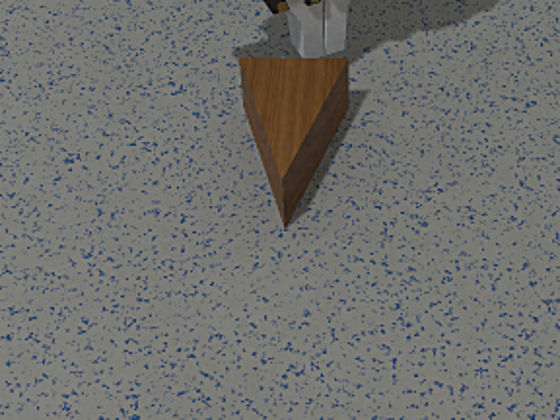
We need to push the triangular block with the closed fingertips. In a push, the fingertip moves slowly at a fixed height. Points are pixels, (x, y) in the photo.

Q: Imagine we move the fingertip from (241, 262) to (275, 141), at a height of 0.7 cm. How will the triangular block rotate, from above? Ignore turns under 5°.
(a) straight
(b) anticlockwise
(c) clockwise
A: b
